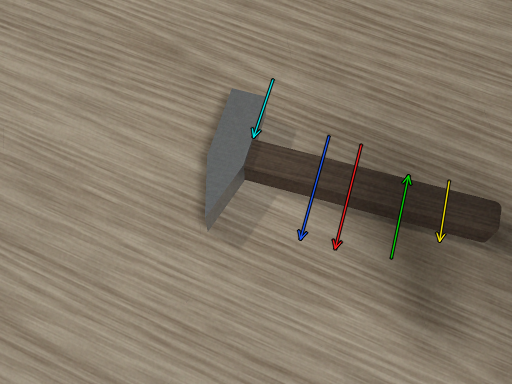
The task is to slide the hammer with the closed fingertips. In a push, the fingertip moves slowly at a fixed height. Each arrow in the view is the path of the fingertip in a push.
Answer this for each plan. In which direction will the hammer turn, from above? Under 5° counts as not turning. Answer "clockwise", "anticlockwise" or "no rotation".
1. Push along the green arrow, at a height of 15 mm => anticlockwise
